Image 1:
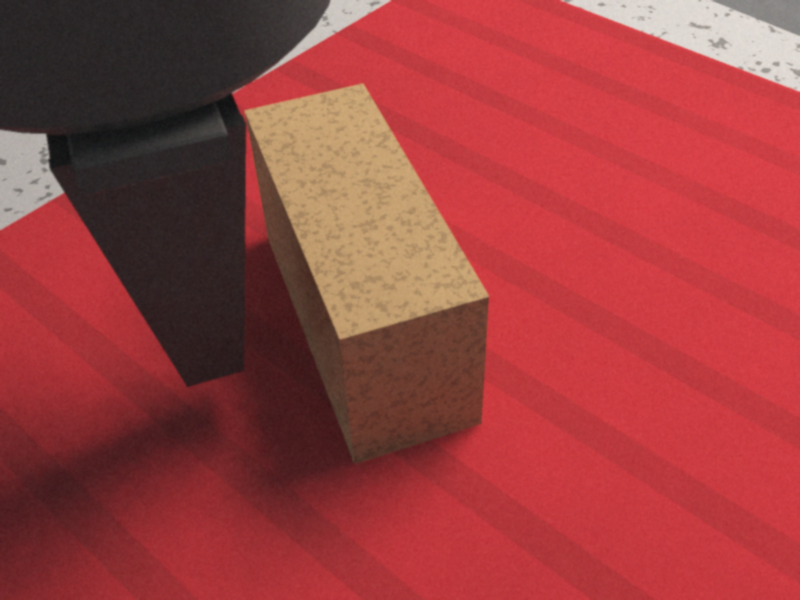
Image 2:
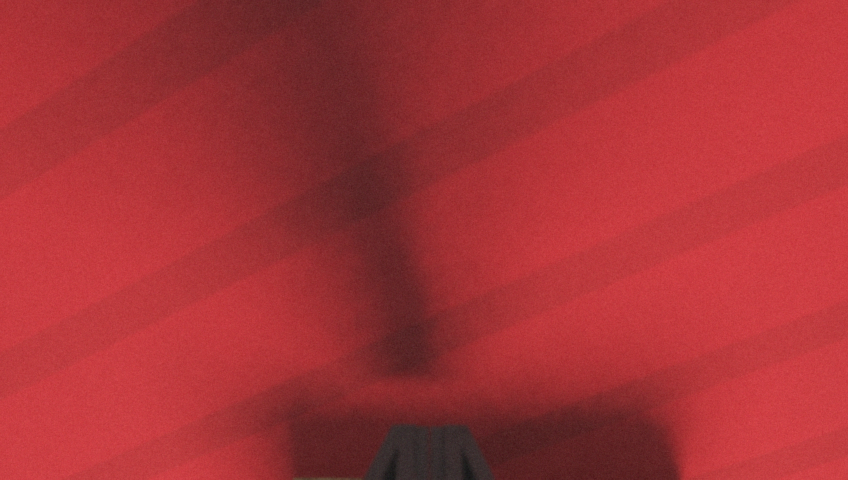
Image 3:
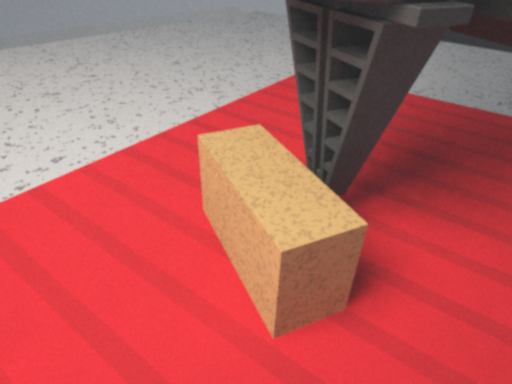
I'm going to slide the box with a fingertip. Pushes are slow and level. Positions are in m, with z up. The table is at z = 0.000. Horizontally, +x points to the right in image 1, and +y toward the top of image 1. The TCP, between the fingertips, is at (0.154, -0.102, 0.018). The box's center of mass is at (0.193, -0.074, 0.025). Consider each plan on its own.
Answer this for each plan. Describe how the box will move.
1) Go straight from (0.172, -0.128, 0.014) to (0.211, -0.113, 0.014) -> It slides, and turns counterclockwise by about 30° (seen from above).
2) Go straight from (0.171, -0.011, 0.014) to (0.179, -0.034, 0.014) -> It slides along with almost no turn.
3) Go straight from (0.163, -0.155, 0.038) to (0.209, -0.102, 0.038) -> It slides, and turns counterclockwise by about 30° (seen from above).
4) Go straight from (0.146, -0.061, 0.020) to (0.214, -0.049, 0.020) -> It slides, and turns clockwise by about 50° (seen from above).
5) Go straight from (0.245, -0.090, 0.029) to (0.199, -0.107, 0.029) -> It slides, and turns clockwise by about 30° (seen from above).
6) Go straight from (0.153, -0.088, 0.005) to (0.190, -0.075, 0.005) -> It slides along with almost no turn.
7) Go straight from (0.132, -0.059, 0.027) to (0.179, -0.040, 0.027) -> It slides, and turns clockwise by about 25° (seen from above).
